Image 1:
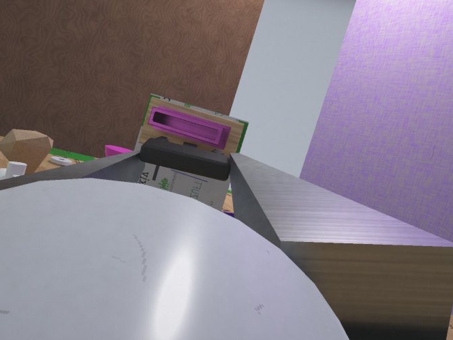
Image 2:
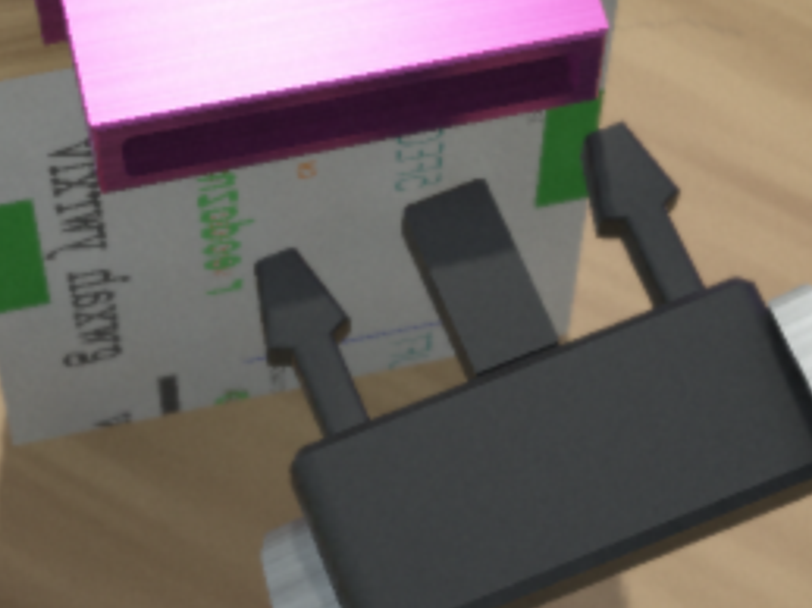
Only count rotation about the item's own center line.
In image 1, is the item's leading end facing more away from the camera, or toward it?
away
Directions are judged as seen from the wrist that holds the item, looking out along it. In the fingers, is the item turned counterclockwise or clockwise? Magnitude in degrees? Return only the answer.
clockwise, 12 degrees
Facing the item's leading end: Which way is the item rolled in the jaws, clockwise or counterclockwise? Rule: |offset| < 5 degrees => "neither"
counterclockwise
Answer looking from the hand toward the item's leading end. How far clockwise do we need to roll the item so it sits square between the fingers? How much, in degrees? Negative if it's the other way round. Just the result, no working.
-12
